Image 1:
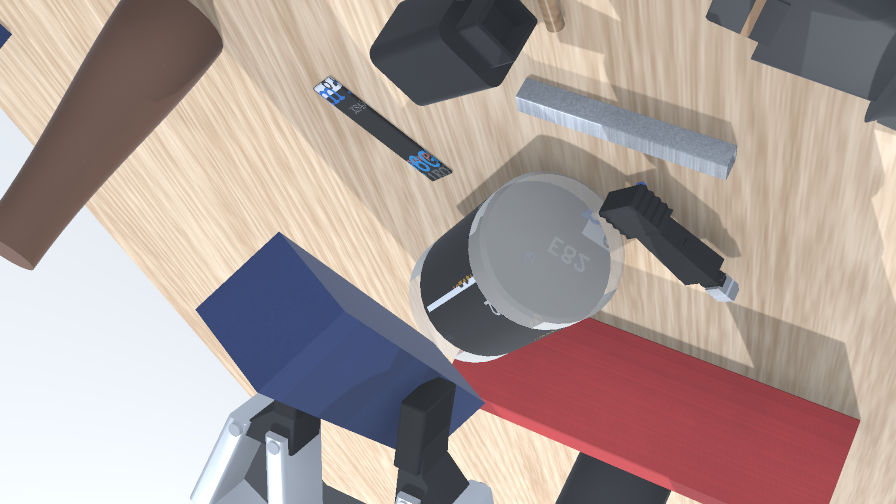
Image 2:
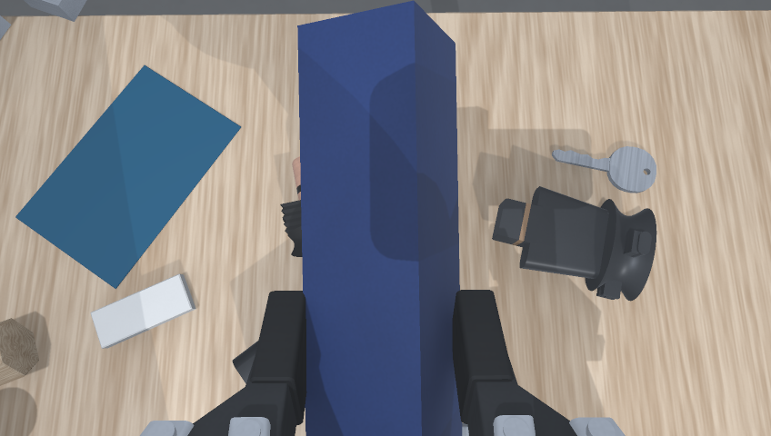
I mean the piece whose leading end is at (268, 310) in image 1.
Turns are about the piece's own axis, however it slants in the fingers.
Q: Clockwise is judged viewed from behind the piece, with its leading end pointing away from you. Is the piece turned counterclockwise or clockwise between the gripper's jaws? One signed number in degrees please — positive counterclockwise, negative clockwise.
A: 26
